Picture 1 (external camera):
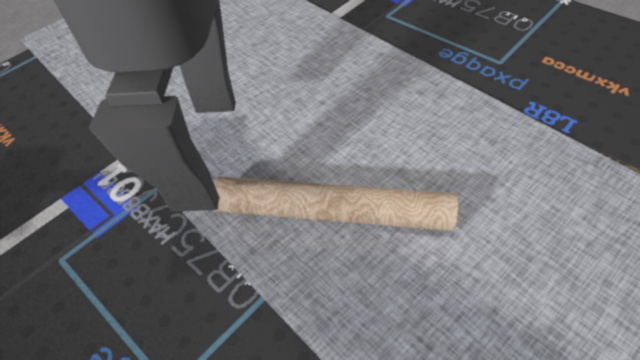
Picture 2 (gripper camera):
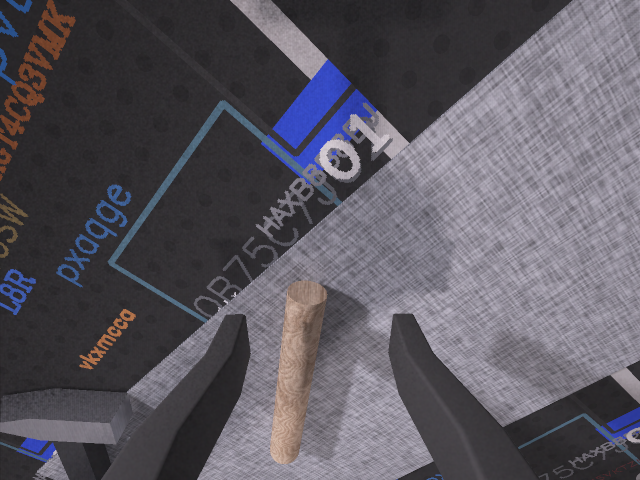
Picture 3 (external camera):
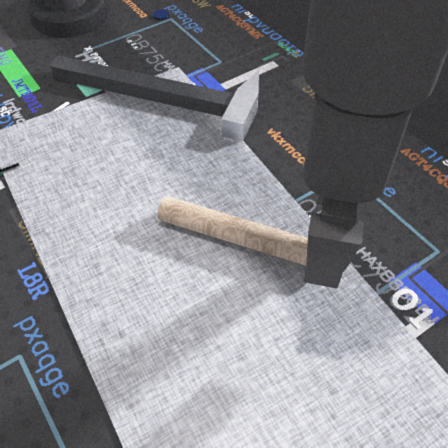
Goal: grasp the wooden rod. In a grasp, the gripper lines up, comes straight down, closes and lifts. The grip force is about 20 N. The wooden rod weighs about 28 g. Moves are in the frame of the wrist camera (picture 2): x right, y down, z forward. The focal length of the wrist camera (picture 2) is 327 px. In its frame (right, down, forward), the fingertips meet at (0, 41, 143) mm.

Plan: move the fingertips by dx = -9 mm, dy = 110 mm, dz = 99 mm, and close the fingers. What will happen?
It's held firmly, and lifts cleanly.
